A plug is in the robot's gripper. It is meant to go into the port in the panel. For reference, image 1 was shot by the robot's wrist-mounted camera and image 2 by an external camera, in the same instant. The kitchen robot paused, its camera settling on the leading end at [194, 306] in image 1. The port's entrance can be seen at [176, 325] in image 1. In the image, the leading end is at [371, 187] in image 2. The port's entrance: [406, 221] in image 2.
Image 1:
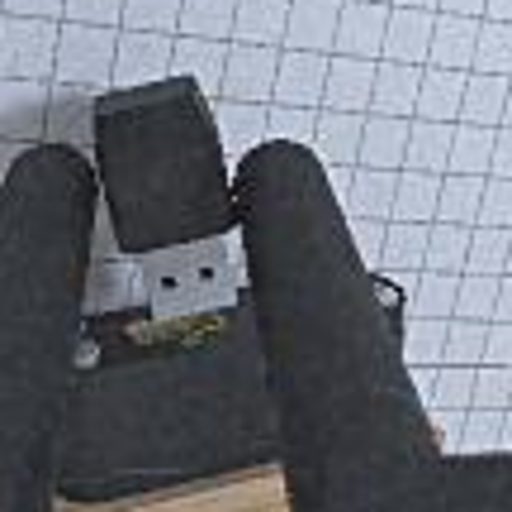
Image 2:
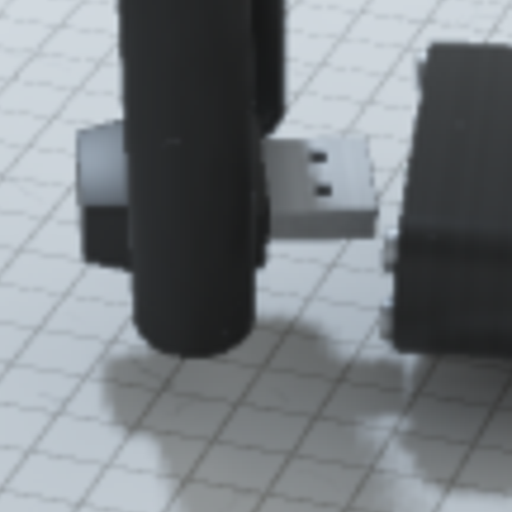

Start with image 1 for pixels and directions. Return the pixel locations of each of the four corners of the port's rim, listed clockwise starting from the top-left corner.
[128, 325], [210, 310], [224, 325], [140, 342]
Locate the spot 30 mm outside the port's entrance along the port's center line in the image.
[173, 122]
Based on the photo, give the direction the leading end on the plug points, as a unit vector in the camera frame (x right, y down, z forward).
[0.21, 0.91, 0.36]
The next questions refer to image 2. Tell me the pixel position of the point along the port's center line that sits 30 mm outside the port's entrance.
[132, 204]
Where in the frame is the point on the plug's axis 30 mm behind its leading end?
[96, 196]
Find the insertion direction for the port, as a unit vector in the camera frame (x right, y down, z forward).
[0.99, 0.08, -0.12]
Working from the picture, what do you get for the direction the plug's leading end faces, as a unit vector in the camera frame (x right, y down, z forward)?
[1.00, -0.04, 0.05]
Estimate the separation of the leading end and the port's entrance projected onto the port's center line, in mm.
4.0 mm
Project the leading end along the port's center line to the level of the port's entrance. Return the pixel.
[408, 189]
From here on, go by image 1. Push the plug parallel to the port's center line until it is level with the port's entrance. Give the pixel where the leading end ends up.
[195, 333]
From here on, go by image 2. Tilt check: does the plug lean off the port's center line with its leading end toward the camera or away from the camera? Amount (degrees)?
Away, 11°
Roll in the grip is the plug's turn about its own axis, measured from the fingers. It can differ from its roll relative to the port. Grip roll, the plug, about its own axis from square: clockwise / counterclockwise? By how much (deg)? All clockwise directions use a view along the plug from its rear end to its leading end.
Counterclockwise, 5°
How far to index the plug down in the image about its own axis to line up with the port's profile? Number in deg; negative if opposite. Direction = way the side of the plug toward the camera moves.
-16
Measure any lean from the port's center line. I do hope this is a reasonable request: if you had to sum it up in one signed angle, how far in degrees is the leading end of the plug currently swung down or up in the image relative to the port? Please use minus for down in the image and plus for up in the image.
+5°
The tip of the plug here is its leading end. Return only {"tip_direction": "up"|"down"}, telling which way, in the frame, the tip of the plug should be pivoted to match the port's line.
{"tip_direction": "down"}
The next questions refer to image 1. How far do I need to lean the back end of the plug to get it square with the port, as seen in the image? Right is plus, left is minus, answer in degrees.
11°
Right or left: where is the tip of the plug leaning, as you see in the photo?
right
